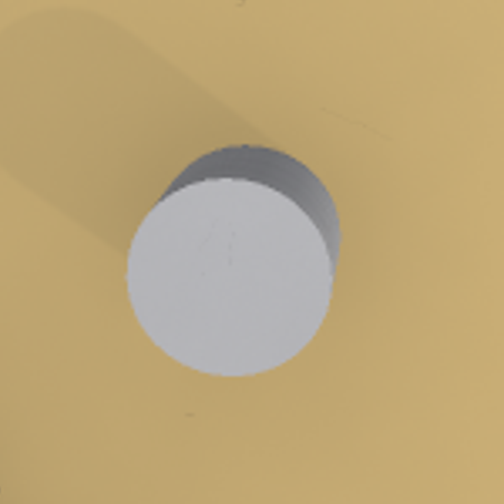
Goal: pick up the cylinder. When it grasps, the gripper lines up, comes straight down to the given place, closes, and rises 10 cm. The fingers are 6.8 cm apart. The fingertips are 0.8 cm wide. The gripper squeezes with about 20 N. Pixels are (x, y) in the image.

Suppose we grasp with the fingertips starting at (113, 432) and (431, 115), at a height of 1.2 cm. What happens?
It's held firmly, and lifts cleanly.
